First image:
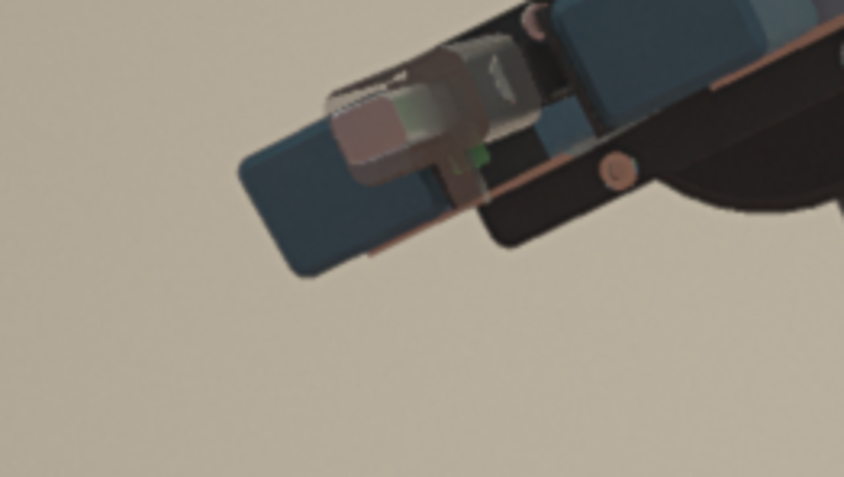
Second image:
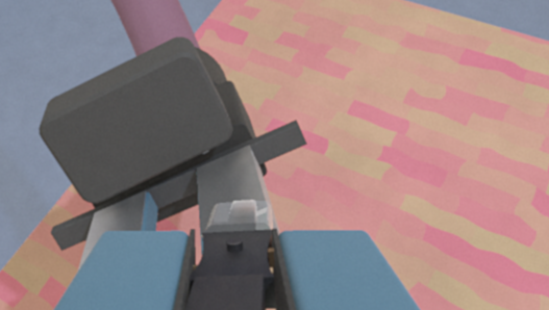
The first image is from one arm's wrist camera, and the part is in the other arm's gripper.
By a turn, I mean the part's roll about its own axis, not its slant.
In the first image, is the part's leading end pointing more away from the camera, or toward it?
toward

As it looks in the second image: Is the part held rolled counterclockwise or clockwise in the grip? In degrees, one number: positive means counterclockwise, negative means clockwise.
4

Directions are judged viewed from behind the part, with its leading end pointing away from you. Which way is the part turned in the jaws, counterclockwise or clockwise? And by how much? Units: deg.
4° counterclockwise

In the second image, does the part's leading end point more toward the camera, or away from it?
away
